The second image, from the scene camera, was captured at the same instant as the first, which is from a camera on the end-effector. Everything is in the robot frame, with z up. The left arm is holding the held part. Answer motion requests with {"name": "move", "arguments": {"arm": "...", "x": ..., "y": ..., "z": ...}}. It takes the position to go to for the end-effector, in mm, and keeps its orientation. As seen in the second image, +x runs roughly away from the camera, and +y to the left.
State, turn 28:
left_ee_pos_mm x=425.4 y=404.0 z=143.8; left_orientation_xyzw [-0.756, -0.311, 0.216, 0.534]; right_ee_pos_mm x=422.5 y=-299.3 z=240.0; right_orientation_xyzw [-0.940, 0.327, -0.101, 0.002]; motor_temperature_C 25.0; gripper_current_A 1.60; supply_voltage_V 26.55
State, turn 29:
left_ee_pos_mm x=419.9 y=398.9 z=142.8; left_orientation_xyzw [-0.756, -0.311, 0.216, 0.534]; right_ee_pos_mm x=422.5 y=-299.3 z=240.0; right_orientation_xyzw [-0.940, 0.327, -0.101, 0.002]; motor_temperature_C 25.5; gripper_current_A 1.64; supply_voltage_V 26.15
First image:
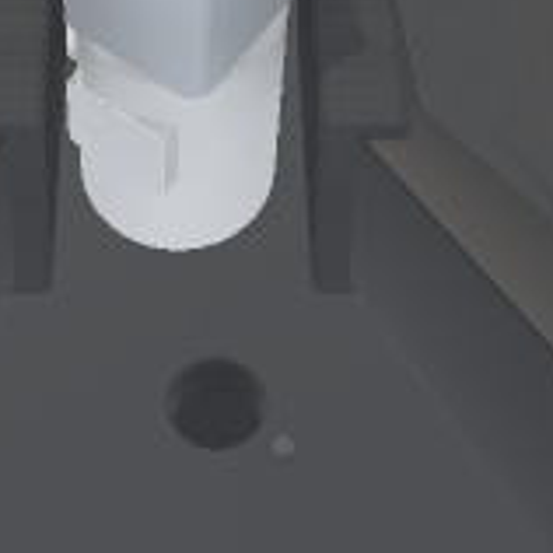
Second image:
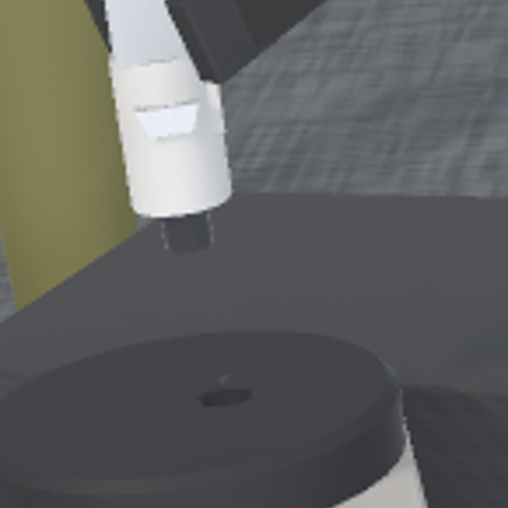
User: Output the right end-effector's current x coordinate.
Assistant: 422.5 mm
